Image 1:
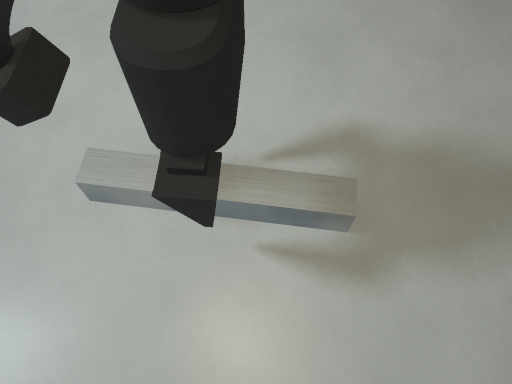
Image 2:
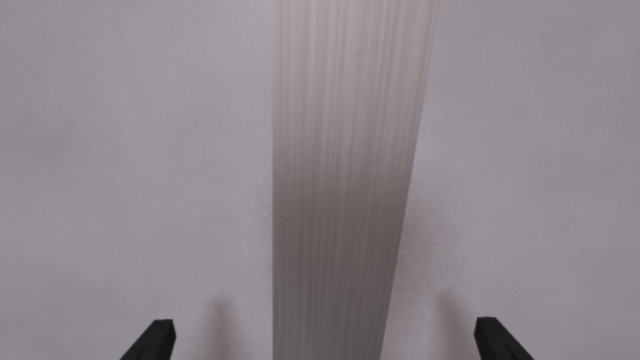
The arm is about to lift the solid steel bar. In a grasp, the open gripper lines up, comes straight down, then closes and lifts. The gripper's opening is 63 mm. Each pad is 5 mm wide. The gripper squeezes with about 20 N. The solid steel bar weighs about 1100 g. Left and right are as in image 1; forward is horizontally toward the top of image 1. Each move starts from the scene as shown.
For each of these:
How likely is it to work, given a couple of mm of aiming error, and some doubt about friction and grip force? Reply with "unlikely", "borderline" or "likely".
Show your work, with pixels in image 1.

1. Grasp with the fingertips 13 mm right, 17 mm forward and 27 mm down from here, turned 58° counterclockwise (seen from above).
Open fingertips: (203, 151) and (274, 197)
Their height above the table: 11 mm
Way in: a finger hits the solid steel bar at (282, 186).
Answer: unlikely

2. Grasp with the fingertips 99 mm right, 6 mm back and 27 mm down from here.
Open fingertips: (366, 246) and (361, 163)
Their height above the table: 11 mm
Way in: clear.
Between the pads: nothing. They close 5 mm to the side of it.
Answer: unlikely
